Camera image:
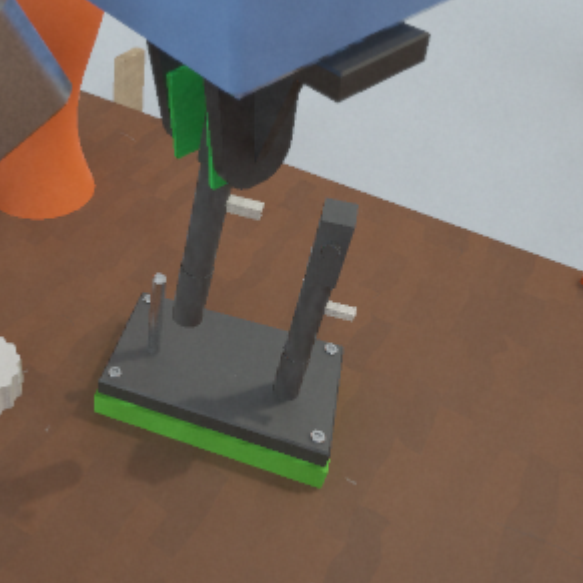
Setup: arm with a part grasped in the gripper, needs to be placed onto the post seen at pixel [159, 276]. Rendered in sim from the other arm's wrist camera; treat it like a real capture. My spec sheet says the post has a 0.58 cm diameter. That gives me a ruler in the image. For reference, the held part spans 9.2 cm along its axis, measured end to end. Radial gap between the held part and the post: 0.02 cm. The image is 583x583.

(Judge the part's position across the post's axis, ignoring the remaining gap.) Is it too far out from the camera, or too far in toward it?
Too far in toward the camera, 29.9 mm.

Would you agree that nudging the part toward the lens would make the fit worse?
Yes

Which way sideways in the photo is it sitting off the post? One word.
right

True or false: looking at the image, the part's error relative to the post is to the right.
True

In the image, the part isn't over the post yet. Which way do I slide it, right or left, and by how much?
Left, 11.4 mm

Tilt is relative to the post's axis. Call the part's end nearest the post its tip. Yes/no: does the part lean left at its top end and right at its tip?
no
